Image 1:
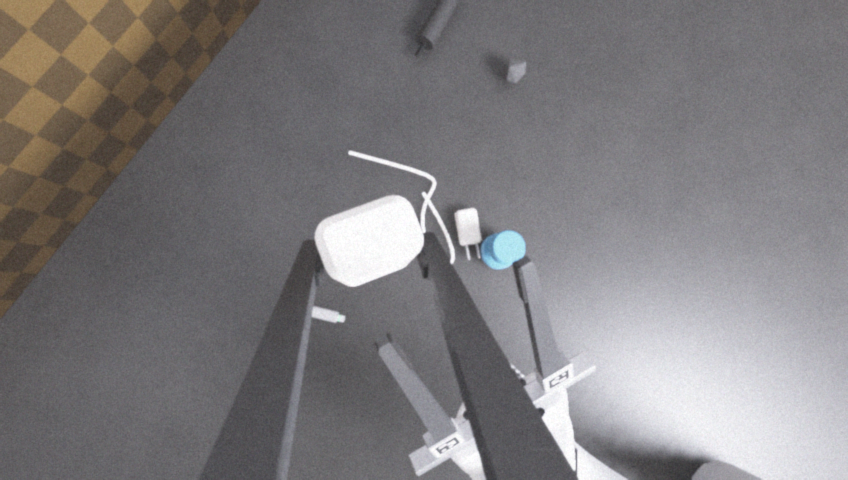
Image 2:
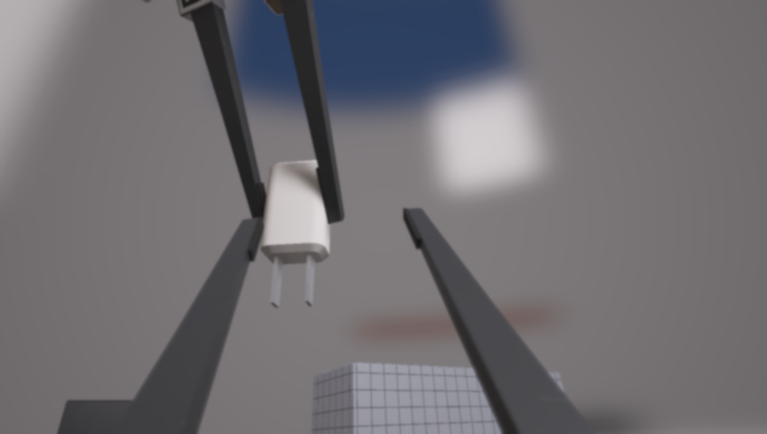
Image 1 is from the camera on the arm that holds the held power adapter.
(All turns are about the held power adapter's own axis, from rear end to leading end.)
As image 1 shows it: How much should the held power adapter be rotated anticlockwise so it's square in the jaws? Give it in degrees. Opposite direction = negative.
-17
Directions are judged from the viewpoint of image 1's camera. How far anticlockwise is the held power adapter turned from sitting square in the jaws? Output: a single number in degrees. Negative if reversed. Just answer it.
17
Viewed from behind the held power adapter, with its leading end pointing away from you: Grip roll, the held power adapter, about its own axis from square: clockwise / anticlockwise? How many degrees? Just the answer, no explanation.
anticlockwise, 17°
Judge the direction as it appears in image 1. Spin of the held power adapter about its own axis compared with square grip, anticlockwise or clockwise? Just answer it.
anticlockwise
